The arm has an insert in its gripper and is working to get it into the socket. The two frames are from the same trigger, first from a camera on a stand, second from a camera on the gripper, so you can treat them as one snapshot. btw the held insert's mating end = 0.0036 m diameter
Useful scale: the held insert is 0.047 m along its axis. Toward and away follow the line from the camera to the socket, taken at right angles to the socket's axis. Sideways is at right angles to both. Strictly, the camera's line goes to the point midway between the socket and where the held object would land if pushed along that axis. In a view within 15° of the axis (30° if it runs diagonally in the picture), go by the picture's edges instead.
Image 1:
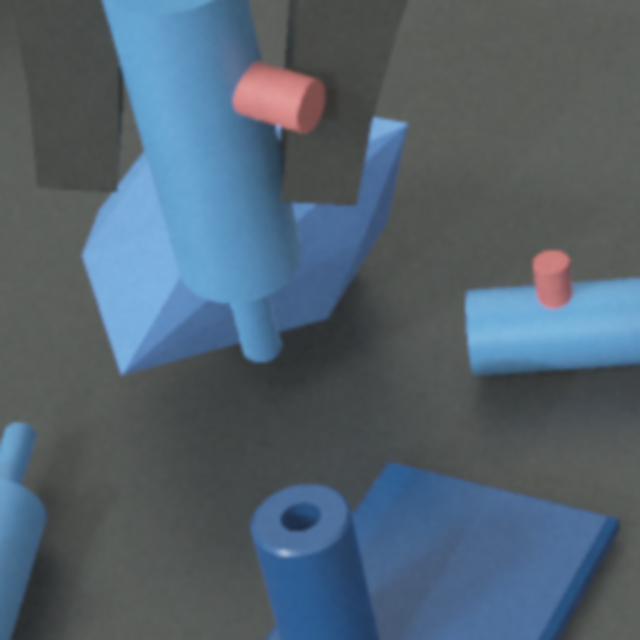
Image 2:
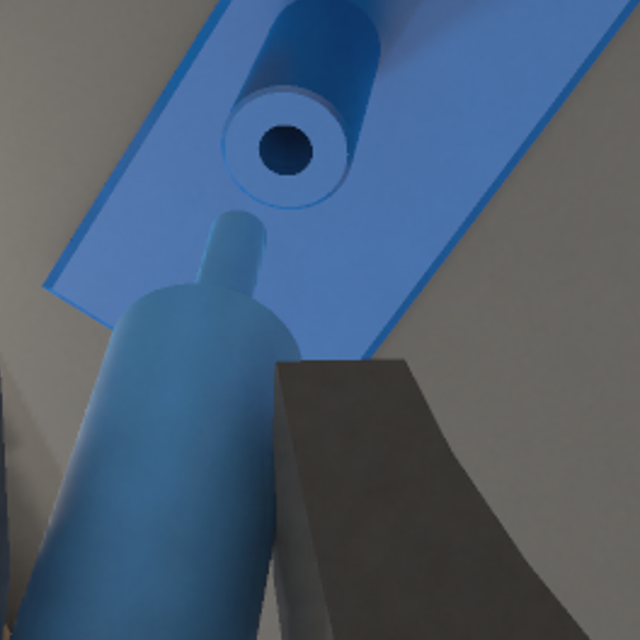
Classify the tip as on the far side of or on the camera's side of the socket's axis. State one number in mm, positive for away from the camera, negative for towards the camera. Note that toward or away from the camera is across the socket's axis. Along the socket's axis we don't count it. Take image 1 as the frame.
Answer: 3
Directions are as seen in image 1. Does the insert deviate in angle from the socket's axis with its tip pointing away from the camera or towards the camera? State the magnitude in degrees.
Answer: 9° away
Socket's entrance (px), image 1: [300, 517]
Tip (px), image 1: [262, 348]
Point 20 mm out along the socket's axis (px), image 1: [265, 371]
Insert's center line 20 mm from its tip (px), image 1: [227, 204]
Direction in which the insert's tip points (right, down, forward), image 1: [-0.06, 0.63, 0.77]
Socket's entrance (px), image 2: [285, 150]
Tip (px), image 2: [239, 232]
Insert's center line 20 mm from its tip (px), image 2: [184, 447]
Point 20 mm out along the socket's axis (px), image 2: [241, 268]
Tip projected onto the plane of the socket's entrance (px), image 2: [285, 116]
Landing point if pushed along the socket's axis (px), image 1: [299, 498]
